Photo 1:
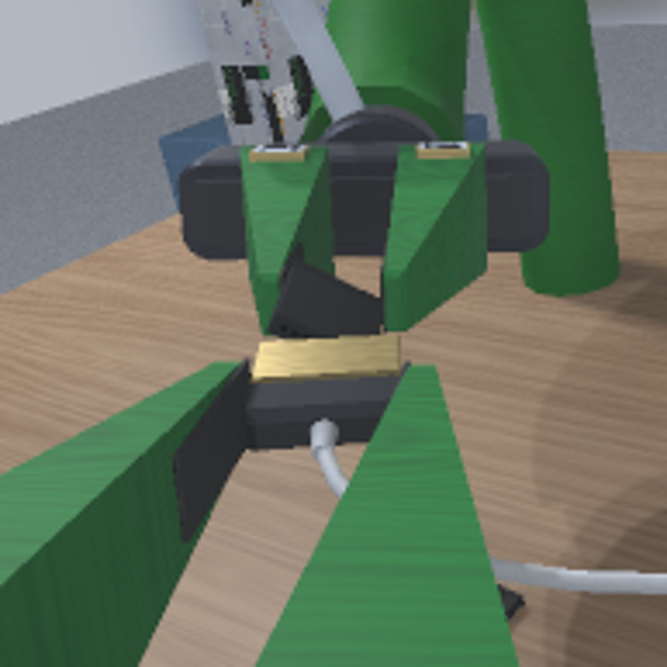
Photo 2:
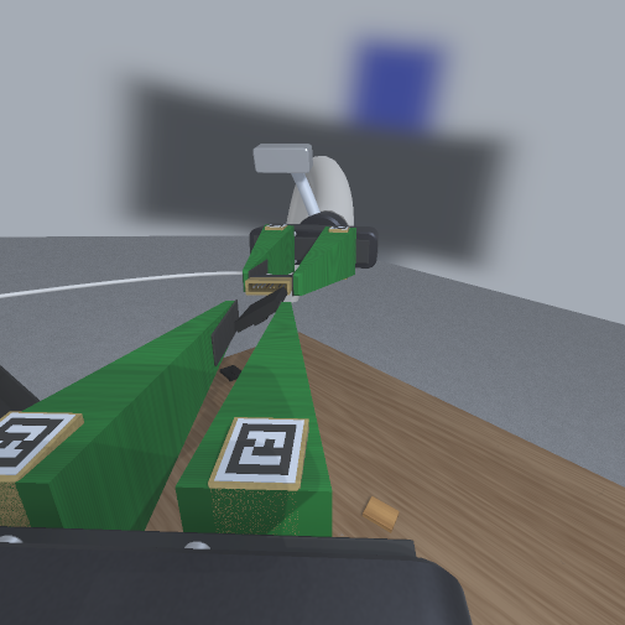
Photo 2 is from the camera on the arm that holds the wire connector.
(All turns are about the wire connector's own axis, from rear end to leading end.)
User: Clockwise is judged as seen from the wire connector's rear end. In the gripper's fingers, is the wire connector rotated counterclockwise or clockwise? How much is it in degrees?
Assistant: 31 degrees counterclockwise
